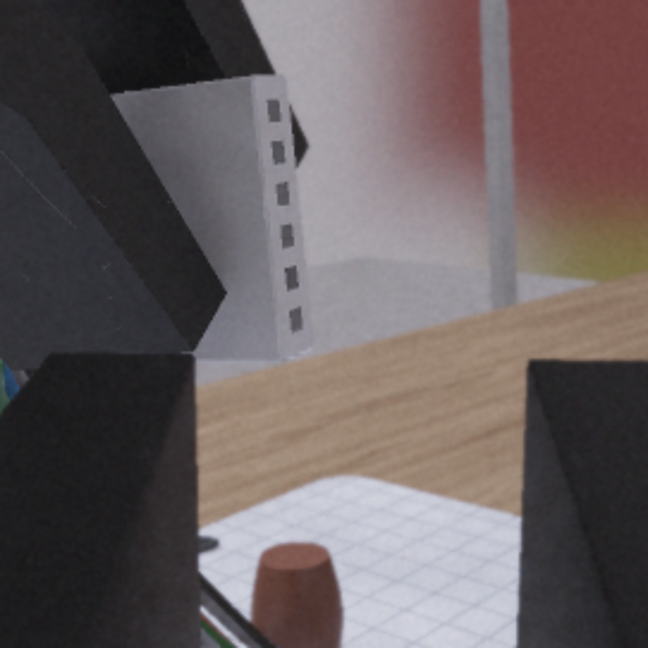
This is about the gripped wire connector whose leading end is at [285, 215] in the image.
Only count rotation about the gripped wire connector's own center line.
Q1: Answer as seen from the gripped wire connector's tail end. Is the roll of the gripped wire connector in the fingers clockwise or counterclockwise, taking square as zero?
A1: Counterclockwise
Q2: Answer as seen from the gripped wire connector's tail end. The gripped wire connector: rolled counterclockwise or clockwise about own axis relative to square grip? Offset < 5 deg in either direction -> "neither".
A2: Counterclockwise
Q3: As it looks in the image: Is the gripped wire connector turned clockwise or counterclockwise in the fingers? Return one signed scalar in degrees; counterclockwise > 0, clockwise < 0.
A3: -32
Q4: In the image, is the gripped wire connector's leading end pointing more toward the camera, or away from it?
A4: Toward
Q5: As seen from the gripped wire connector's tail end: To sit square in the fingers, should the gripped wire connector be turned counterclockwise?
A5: No
